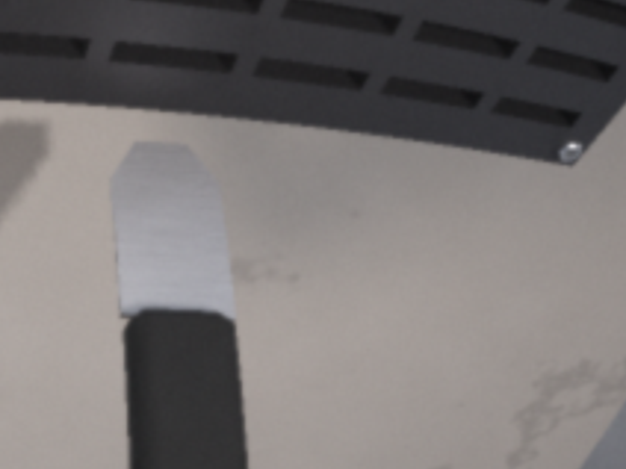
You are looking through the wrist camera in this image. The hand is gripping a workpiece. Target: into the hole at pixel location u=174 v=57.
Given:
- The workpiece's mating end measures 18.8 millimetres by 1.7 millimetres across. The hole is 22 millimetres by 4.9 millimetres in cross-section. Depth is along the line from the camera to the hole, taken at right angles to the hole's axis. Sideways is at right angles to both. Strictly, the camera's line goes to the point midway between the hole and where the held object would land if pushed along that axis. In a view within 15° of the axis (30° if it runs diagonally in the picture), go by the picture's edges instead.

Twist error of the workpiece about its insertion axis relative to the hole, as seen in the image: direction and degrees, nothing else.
counterclockwise 5°
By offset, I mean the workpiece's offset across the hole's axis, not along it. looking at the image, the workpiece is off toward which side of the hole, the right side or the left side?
the left side
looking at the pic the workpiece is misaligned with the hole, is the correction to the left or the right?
to the right
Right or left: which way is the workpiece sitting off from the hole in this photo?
left
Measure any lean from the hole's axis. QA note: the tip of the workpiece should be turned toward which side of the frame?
Left
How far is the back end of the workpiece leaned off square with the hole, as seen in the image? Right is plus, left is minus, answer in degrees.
-5°
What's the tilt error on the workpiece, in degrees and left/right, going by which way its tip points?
5° right
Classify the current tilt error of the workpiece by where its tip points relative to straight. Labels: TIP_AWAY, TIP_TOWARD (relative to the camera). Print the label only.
TIP_TOWARD
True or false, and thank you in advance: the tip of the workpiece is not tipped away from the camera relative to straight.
True
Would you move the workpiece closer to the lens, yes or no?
Yes
